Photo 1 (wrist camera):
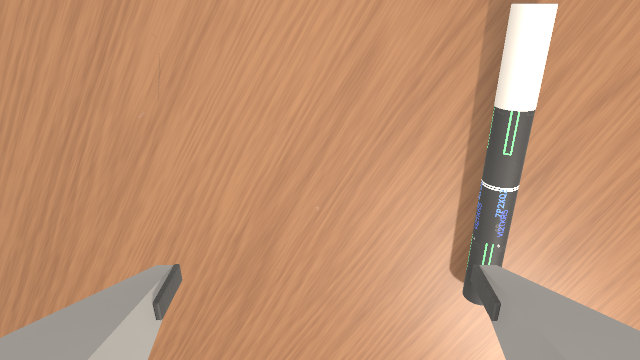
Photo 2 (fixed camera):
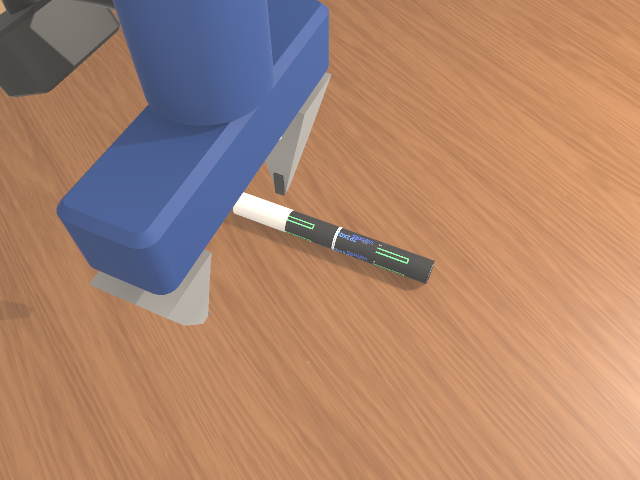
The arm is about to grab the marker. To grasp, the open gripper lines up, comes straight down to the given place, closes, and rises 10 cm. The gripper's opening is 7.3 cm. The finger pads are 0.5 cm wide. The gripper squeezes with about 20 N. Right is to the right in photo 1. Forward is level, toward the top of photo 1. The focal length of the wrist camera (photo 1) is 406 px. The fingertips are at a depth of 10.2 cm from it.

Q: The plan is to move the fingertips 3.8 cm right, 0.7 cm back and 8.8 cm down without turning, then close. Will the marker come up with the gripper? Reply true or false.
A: false
